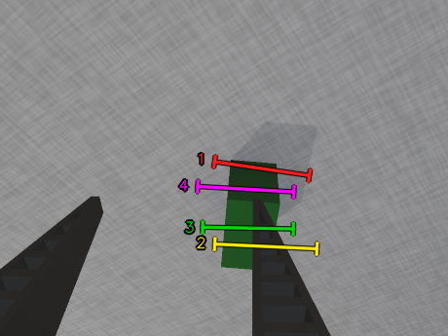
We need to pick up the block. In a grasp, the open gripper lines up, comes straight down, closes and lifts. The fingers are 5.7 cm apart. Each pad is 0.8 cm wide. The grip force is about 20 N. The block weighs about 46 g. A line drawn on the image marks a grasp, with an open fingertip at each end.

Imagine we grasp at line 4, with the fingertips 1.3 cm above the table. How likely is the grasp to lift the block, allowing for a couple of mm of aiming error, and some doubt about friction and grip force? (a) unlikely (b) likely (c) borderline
b
